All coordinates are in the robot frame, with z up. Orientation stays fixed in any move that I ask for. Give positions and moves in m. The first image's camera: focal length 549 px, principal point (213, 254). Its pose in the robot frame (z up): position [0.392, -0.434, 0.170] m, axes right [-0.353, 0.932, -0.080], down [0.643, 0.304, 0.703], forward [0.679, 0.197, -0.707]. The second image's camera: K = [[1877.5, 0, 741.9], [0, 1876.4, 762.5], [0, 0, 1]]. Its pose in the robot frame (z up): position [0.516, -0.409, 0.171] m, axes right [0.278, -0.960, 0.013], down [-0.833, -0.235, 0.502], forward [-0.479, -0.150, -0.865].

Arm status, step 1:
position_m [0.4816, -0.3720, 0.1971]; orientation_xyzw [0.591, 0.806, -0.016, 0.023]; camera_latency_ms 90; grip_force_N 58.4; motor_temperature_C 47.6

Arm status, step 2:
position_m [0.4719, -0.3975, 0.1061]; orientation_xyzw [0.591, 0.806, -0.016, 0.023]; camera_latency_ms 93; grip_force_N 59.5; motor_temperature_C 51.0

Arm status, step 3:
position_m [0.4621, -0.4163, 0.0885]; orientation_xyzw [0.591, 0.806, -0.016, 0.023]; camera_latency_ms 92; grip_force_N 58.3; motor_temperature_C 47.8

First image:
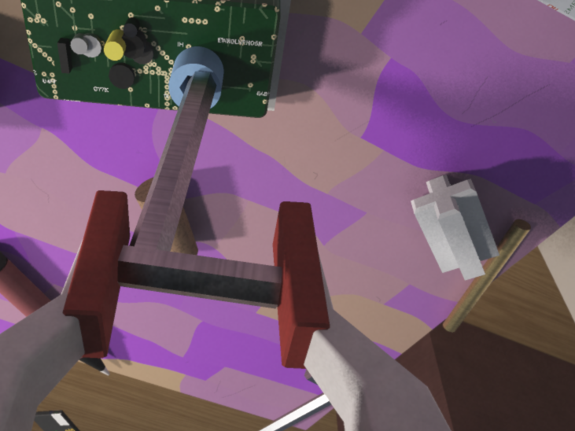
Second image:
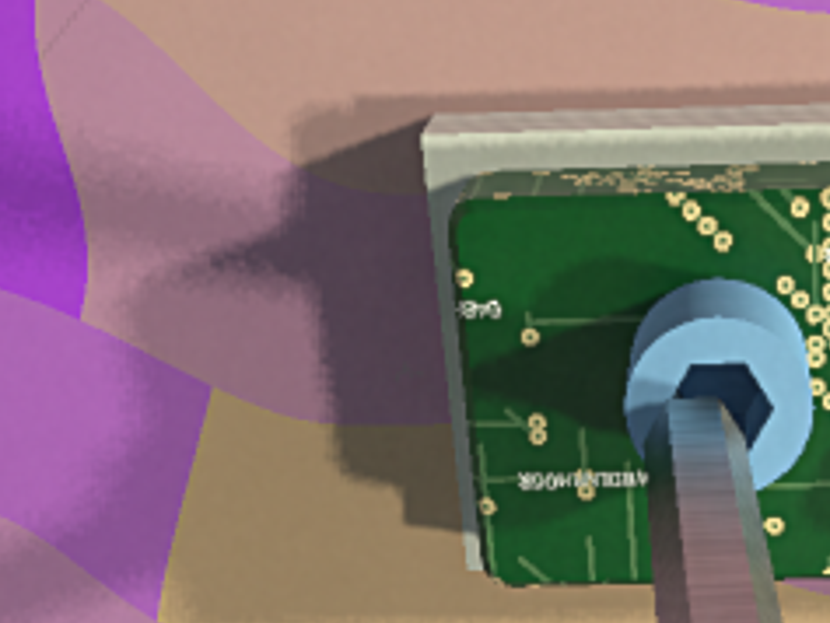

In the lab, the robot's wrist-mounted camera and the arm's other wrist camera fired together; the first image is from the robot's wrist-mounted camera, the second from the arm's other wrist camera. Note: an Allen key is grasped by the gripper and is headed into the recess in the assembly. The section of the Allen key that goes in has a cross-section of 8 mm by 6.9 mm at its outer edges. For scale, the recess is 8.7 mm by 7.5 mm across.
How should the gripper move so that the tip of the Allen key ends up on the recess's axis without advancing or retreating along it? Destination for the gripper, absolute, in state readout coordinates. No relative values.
[0.4648, -0.4177, 0.0885]
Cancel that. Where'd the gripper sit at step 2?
[0.4719, -0.3975, 0.1061]
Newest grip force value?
58.3 N
